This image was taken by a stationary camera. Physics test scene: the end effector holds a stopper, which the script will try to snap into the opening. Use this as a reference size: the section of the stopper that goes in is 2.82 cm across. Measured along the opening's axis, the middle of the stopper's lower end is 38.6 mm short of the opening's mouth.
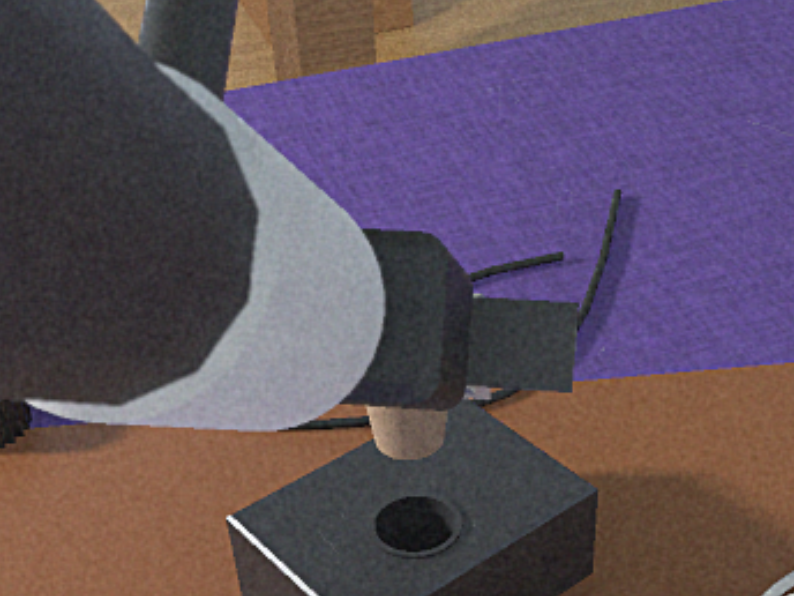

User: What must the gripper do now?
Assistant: It's lined up and straight, so slide it straight in.

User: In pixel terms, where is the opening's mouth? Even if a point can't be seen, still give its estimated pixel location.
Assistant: (415, 523)

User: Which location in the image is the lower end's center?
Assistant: (409, 437)

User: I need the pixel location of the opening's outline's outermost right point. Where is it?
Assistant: (456, 520)

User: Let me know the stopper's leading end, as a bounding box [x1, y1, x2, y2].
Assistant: [375, 416, 444, 460]

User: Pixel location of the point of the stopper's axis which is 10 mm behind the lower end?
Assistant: (408, 413)

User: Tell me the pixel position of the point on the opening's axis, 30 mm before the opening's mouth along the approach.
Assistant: (411, 457)

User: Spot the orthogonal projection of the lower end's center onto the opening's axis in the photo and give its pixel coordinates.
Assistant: (409, 437)

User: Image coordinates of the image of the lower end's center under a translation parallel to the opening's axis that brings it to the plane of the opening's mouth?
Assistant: (415, 523)
